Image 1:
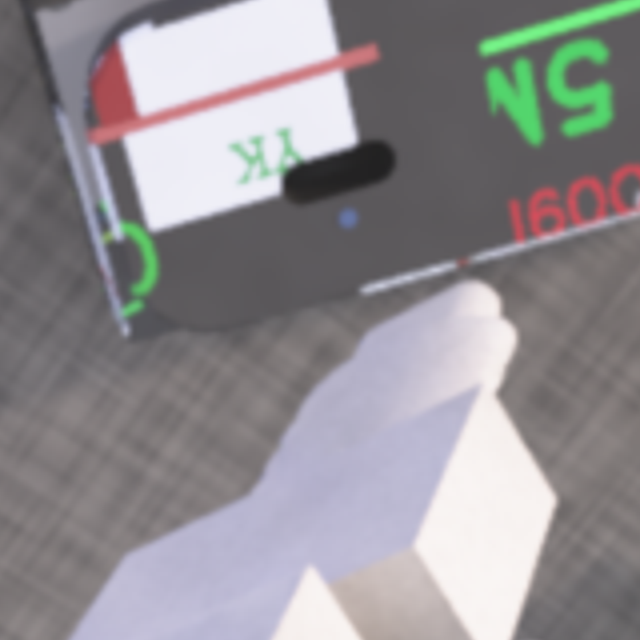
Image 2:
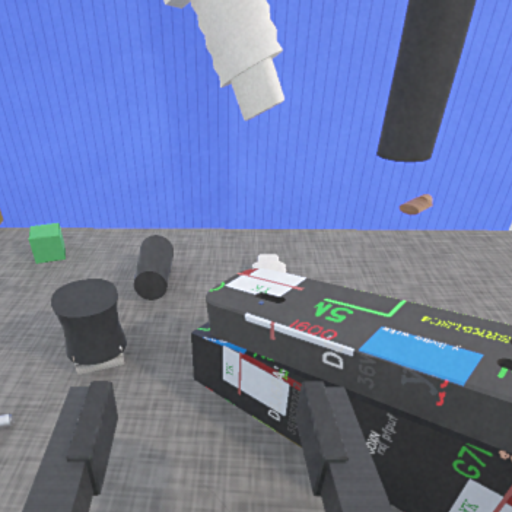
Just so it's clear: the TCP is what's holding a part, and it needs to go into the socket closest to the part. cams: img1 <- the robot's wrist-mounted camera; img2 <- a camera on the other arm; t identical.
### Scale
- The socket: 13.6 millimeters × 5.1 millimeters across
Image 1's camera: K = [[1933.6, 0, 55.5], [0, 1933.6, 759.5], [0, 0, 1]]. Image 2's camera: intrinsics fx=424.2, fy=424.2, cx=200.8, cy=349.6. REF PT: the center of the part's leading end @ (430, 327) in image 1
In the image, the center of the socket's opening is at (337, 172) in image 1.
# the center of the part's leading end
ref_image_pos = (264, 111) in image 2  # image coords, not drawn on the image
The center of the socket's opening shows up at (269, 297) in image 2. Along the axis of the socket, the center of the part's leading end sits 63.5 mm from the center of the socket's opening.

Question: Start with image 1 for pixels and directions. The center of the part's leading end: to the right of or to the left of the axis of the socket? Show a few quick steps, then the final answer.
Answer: Leading end at (430, 327), socket at (337, 172)
Gap along the axis ≈ 63.5 mm
Pushed straight in, it lands at (351, 171)
Its miss has a component of 13.7 px to the right
Scale that way ≈ 8.68 px/mm
Offset = 13.7 / 8.68 = 1.6 mm
Answer: right

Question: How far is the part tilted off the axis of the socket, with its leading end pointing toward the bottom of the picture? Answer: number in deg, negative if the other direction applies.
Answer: -8

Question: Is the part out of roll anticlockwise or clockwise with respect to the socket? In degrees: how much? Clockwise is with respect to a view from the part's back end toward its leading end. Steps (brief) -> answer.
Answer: Across its leading end, its midline runs from (416, 305) to (443, 349)
Matched to the socket, that would run from (424, 303) to (435, 352)
So it's rolled about 18° anticlockwise
Answer: anticlockwise, 18°

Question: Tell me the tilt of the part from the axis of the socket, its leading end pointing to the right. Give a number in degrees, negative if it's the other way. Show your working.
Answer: Leading end at (430, 327)
50 mm back along its center line: (282, 621)
If it were straight, that would be at (541, 550)
The difference has a component of 244.5 px to the left
At about 15.27 px/mm, that's 244.5 / 15.27 = 16.0 mm
Its back end leans asin(16.0 / 50) = 19° that way, so its leading end points to the right
Answer: 19

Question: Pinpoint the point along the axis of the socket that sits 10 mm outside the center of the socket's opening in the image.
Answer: (346, 192)

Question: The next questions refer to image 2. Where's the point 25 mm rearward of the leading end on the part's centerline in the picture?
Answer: (233, 19)

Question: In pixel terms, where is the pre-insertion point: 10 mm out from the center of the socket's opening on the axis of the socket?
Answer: (268, 273)

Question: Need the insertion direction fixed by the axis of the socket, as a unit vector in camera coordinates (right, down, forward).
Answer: [0.13, 0.82, 0.55]

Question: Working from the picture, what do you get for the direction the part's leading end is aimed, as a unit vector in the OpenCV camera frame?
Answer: [0.40, 0.86, 0.32]

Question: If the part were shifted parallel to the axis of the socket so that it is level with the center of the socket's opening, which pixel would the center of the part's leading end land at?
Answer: (272, 298)

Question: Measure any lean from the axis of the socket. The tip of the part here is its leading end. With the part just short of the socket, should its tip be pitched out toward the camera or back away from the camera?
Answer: Back away from the camera

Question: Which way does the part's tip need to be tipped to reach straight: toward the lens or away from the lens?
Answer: Away from the lens, by 11°.
